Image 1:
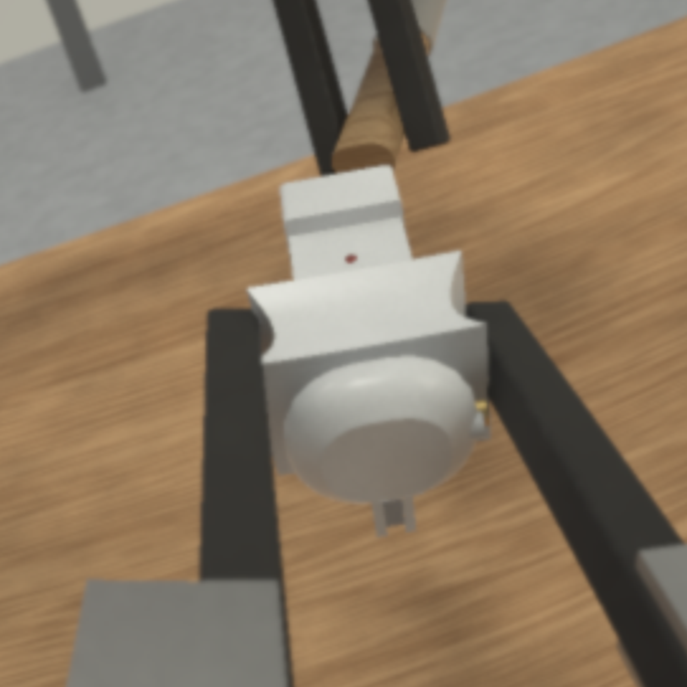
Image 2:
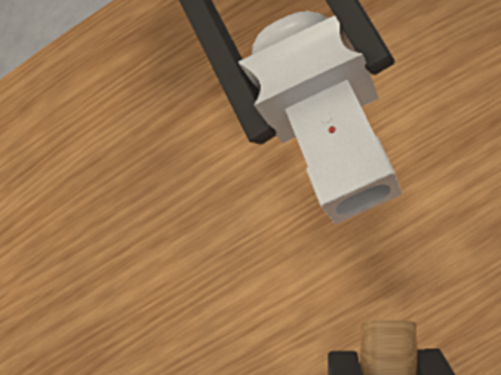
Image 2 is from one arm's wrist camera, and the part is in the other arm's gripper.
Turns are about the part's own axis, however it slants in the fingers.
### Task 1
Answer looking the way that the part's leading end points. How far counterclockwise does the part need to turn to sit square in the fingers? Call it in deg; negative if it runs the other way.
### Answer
-11
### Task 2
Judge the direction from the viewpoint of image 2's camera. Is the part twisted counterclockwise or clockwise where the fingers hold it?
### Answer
clockwise
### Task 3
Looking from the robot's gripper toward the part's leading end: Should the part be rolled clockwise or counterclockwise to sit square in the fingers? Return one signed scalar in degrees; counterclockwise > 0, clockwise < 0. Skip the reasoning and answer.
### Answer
-11
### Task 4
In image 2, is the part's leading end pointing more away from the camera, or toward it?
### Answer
toward
